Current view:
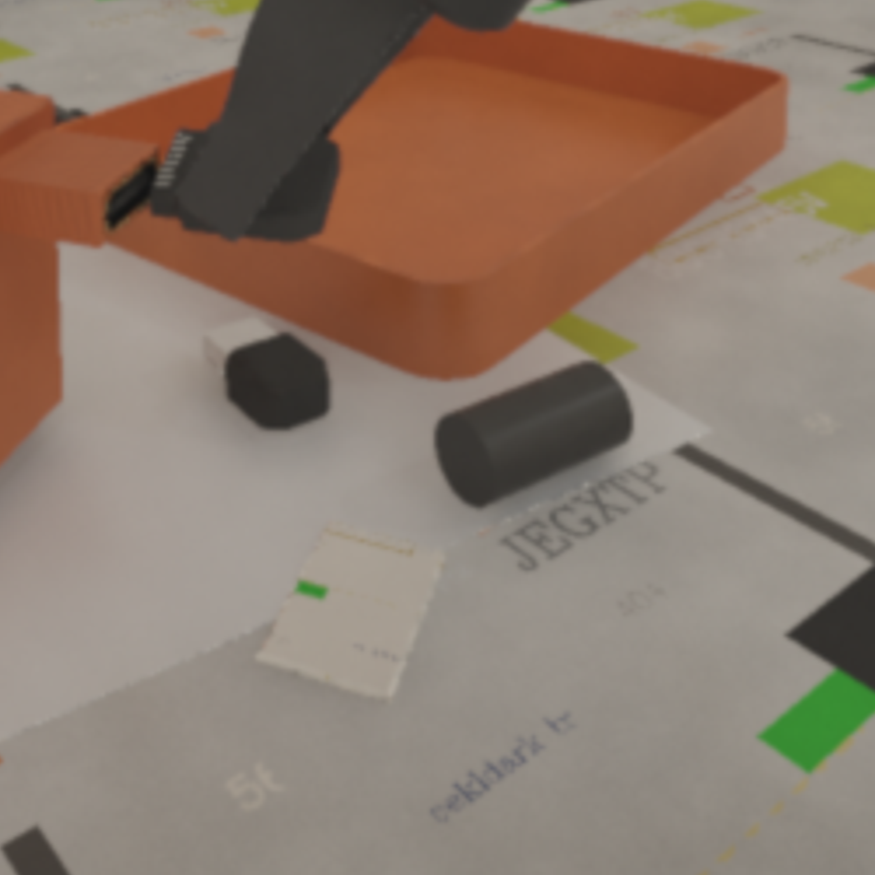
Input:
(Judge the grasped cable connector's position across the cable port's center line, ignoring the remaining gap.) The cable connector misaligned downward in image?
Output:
No

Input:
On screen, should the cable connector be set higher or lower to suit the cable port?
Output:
lower

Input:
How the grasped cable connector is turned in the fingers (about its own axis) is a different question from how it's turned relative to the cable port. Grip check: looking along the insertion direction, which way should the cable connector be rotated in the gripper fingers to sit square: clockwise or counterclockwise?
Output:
Clockwise

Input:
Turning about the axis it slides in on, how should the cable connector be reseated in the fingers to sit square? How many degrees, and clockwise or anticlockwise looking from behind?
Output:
22 degrees clockwise

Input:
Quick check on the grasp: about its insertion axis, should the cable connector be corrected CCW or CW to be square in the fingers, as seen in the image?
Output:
CW

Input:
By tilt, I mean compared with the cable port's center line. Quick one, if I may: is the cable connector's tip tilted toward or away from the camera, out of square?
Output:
Toward

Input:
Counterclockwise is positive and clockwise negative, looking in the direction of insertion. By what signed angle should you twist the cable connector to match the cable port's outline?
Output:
-22°

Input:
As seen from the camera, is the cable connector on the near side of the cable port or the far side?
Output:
far

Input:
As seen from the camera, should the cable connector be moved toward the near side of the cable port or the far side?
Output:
near

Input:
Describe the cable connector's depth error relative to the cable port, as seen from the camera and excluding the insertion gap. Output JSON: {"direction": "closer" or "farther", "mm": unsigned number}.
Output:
{"direction": "farther", "mm": 12.6}

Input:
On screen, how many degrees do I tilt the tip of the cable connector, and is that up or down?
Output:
2°, up

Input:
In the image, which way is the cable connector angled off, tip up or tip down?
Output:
Tip down
